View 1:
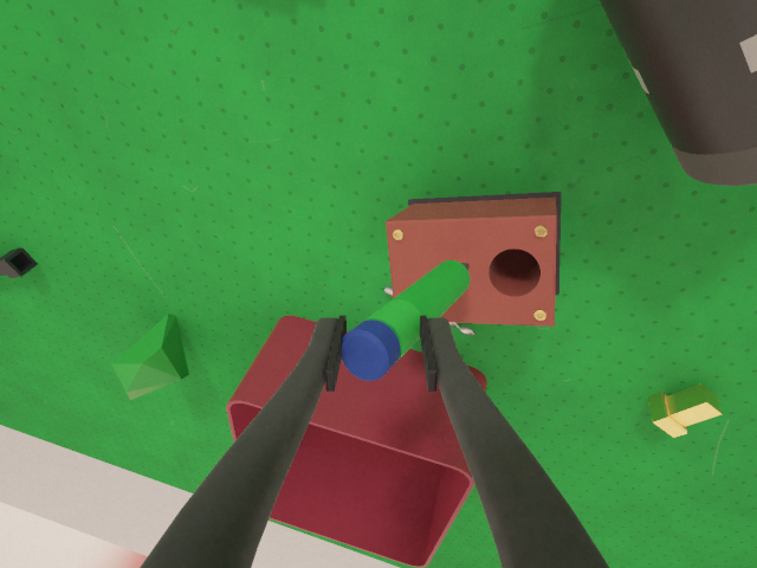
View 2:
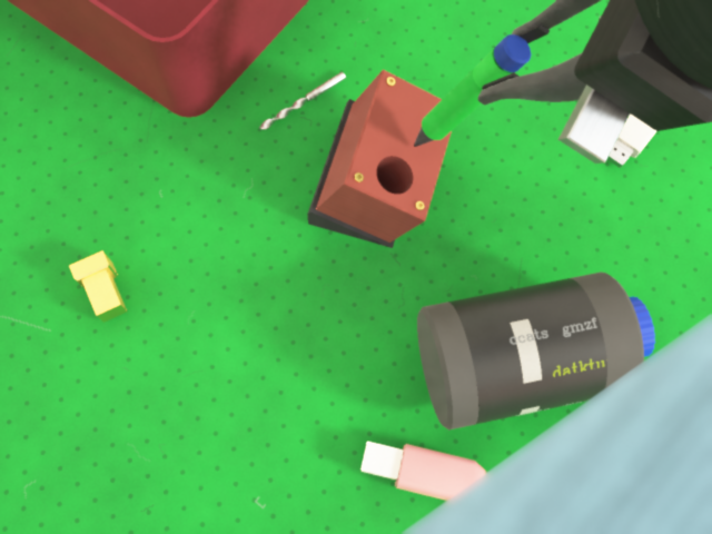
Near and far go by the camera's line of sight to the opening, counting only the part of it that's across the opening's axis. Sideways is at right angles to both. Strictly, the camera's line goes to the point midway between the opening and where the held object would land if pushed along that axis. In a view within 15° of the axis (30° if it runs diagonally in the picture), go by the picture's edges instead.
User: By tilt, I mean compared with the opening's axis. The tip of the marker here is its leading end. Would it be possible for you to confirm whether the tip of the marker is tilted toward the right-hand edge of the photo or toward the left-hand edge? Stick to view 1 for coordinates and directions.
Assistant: It is tilted toward the right-hand edge.
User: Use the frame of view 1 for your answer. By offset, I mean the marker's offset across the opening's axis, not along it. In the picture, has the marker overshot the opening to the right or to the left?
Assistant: It has overshot to the left.
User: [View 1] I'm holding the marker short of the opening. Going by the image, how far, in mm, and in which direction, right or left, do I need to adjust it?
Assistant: 18.2 mm, right
